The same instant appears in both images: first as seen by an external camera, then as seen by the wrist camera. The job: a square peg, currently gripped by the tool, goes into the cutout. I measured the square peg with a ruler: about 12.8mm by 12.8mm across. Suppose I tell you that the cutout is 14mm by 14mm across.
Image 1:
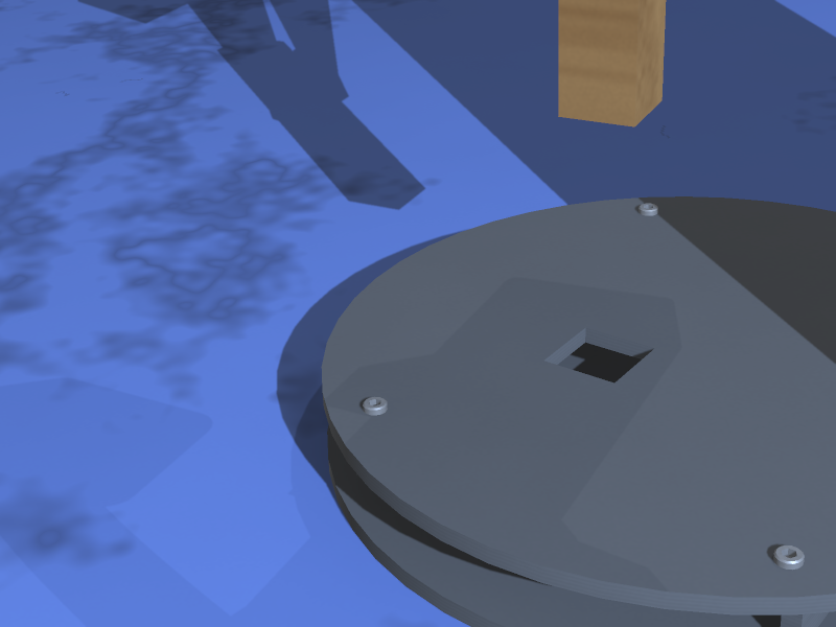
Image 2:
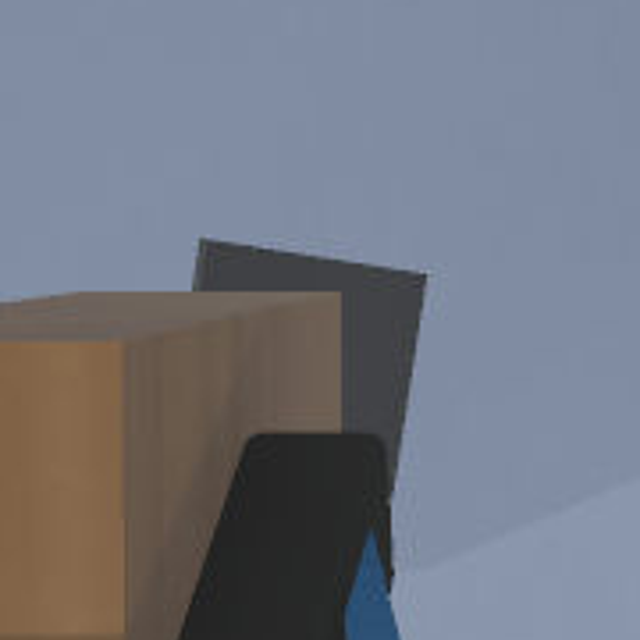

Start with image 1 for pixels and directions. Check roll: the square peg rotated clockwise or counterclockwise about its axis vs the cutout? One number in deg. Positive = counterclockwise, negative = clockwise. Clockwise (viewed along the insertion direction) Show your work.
Across its tip, its midline runs from [573, 103] to [648, 113]
Matched to the cutout, that would run from [576, 101] to [646, 115]
So it's rolled about 9° counterclockwise
=> +9

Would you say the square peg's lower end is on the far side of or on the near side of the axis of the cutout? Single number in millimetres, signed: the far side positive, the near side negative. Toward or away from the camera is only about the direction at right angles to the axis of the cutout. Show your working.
Tip at [610, 108], cutout at [599, 354]
Gap along the axis ≈ 44.5 mm
Pushed straight in, it lands at [605, 350]
Its miss has a component of 4.4 px to the far side
Scale that way ≈ 2.84 px/mm
Offset = 4.4 / 2.84 = 1.5 mm
=> +1.5

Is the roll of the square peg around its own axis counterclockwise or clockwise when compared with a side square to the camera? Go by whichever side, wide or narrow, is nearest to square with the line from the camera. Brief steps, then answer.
Across its tip, its midline runs from [573, 103] to [648, 113]
Square to the camera, that would run from [570, 108] to [651, 108]
So it's rolled about 21° clockwise
=> clockwise

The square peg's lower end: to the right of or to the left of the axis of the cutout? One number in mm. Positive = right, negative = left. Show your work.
Tip at [610, 108], cutout at [599, 354]
Gap along the axis ≈ 44.5 mm
Pushed straight in, it lands at [605, 350]
Its miss has a component of 6.0 px right
Scale that way ≈ 5.79 px/mm
Offset = 6.0 / 5.79 = 1.0 mm
=> +1.0
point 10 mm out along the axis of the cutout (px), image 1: [600, 303]
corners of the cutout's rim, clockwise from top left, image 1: [543, 360], [585, 327], [655, 348], [614, 383]
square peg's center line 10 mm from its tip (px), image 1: [611, 48]
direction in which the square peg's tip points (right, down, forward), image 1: [0.04, 0.88, 0.47]
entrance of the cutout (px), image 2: [296, 369]
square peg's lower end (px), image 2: [209, 424]
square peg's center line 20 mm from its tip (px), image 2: [133, 454]
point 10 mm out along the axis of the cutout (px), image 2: [272, 378]
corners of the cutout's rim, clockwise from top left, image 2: [199, 237], [427, 274], [392, 500], [164, 465]
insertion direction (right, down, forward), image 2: [-0.01, -0.04, 1.00]
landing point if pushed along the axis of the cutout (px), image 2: [326, 376]

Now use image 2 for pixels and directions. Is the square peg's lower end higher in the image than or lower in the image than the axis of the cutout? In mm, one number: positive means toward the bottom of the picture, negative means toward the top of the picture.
+0.4
